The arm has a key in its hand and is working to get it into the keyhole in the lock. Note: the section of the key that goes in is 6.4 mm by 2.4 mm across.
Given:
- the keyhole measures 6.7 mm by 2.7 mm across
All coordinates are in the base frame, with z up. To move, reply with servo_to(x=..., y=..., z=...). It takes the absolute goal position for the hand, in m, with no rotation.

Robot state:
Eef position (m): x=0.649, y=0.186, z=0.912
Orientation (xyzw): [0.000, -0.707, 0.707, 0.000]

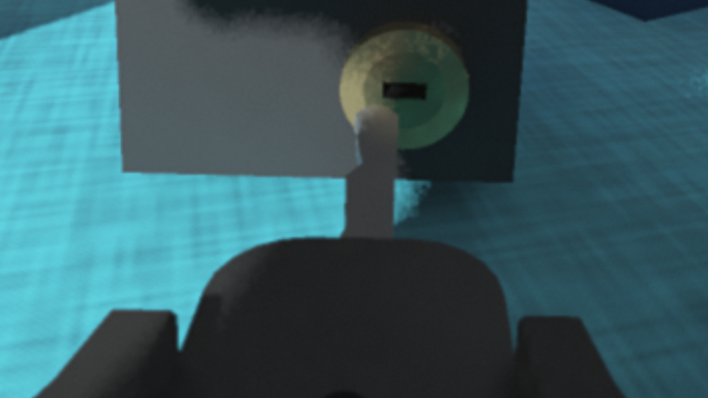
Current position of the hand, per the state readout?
x=0.649, y=0.186, z=0.912
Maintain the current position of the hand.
servo_to(x=0.649, y=0.186, z=0.912)
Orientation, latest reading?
[0.000, -0.707, 0.707, 0.000]
